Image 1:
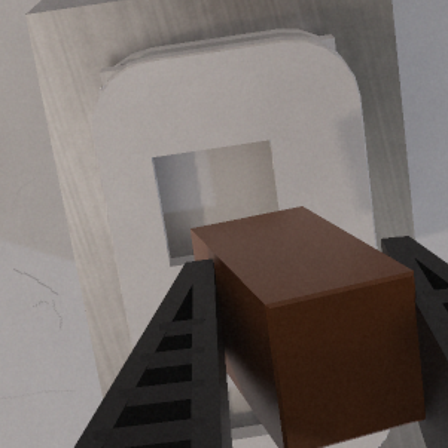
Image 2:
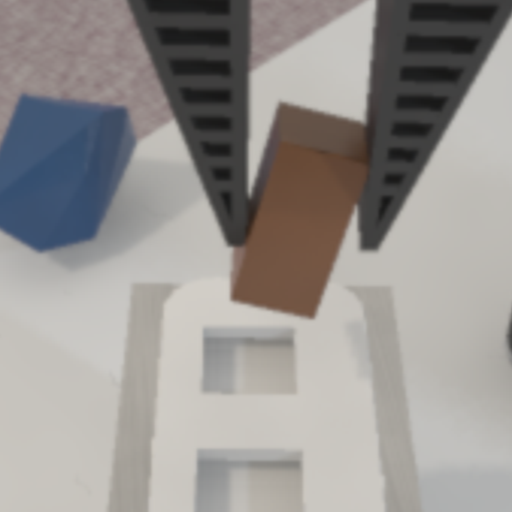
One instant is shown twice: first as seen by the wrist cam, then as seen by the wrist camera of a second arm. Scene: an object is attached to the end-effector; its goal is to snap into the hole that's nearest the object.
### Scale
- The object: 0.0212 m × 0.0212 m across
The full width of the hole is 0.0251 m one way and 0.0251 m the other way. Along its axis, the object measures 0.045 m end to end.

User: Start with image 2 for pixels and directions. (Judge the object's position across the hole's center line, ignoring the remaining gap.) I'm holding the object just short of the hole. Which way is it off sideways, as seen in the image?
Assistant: Right.

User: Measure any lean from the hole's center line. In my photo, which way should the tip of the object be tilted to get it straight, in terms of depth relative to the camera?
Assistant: Away from the camera

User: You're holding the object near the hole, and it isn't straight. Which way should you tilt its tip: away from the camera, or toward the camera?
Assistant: away

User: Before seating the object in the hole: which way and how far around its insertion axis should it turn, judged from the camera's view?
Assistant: counterclockwise 2°

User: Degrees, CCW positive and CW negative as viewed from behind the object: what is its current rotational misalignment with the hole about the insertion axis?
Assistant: -2°

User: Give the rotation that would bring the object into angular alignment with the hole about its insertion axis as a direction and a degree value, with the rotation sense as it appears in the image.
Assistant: anticlockwise 2 deg

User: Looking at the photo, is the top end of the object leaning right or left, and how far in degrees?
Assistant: Right, 14°

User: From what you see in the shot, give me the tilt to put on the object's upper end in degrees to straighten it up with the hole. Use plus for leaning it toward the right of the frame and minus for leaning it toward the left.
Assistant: -14°

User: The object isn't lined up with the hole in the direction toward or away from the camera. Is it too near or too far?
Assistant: Too near

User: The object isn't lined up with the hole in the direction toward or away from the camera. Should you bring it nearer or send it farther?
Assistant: Farther
